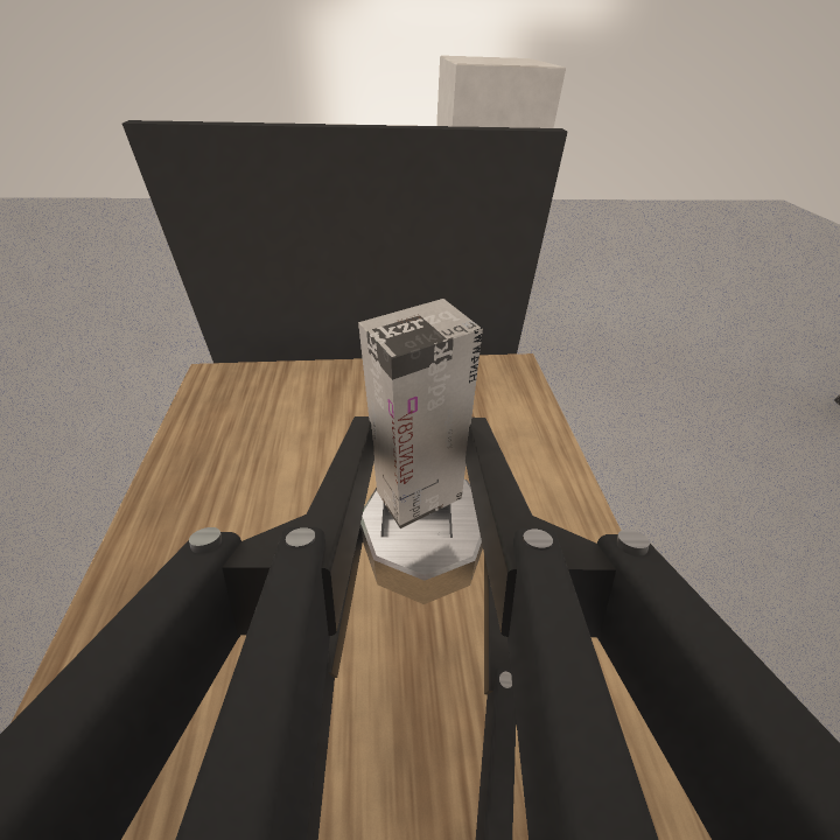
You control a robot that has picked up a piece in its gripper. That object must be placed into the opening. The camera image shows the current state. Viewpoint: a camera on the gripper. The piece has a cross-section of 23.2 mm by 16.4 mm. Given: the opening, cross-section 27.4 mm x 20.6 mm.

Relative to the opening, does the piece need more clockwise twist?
Yes.
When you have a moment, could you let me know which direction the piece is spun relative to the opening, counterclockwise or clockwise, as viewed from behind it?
Counterclockwise
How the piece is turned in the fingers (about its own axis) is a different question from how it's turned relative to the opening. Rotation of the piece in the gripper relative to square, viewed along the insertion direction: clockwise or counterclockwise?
Counterclockwise
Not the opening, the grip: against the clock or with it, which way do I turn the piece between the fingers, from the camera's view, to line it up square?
with
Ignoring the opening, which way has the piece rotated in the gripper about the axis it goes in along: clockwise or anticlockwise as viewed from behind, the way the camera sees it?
anticlockwise
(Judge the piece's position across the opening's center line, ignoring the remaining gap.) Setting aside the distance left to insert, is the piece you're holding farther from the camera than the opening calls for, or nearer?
Nearer
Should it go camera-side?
No.
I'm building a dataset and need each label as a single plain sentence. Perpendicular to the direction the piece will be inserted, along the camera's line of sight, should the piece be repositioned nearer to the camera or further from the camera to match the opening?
It should be repositioned further from the camera.
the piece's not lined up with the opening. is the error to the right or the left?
to the right
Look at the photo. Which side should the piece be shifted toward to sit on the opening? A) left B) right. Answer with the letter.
A
